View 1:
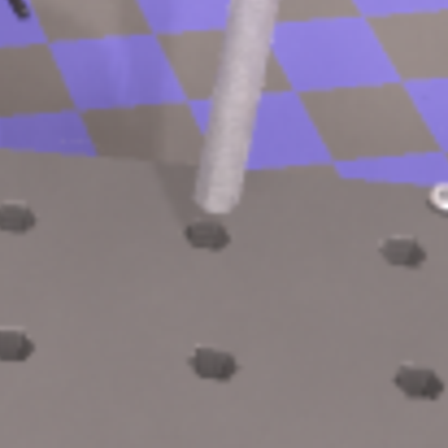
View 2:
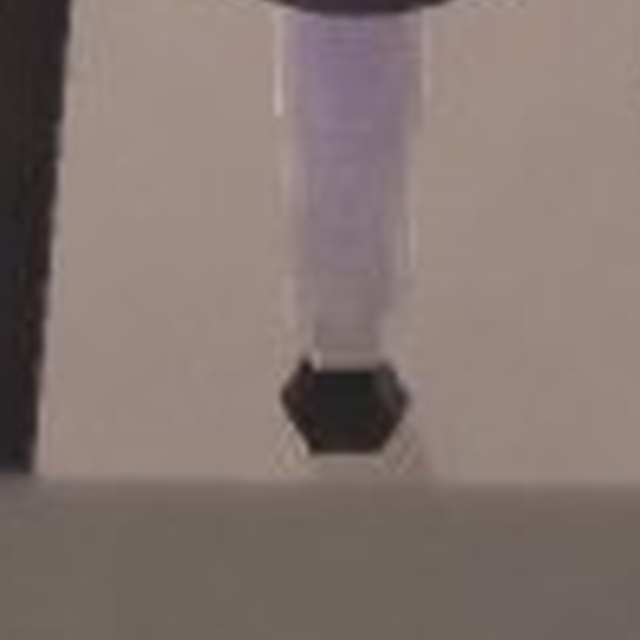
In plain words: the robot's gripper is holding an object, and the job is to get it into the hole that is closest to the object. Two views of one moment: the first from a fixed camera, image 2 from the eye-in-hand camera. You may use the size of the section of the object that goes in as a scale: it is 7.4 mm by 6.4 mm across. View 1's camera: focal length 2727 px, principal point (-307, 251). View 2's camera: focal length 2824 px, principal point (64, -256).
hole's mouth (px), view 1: (207, 233)
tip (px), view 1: (215, 202)
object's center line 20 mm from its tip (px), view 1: (234, 106)
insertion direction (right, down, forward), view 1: [-0.02, 0.75, 0.66]
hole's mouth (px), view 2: (344, 401)
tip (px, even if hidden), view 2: (345, 319)
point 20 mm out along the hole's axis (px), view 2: (346, 302)
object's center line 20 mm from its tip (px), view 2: (347, 207)
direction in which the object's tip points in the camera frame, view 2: [0.08, 0.49, 0.87]
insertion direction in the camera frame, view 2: [0.08, 0.49, 0.87]
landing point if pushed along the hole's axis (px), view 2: (344, 363)
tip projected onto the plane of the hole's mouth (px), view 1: (207, 243)
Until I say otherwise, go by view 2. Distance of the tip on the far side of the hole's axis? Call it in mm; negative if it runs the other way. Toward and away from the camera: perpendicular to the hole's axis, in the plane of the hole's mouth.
2.5
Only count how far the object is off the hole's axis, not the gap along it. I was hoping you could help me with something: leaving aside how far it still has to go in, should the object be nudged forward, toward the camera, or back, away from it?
forward
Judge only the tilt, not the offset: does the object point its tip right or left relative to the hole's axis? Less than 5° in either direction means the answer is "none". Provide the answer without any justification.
none
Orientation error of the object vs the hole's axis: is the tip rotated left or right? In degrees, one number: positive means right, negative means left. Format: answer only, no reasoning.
0.0
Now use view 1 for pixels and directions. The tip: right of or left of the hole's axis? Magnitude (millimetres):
0.4 mm right
